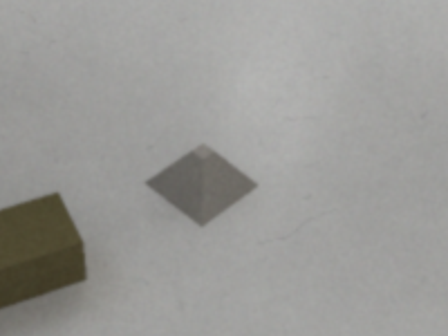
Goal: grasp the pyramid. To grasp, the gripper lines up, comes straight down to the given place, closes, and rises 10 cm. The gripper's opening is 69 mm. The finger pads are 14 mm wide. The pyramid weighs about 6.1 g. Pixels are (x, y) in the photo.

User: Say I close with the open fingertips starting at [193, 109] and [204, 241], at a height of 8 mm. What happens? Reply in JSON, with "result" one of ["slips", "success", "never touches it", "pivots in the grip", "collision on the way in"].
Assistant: {"result": "slips"}
